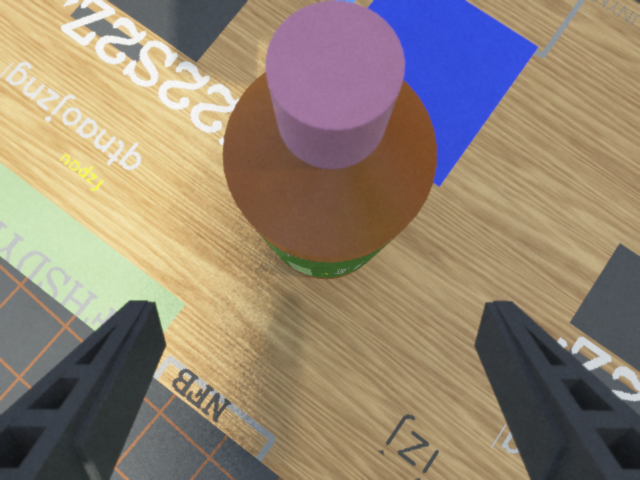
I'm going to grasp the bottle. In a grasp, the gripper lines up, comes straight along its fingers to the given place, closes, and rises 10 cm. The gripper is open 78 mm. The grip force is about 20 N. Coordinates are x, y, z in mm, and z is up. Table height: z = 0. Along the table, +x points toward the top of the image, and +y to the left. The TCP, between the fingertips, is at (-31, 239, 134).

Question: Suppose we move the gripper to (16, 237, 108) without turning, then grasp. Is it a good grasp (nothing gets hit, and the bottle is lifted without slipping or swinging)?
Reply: Yes
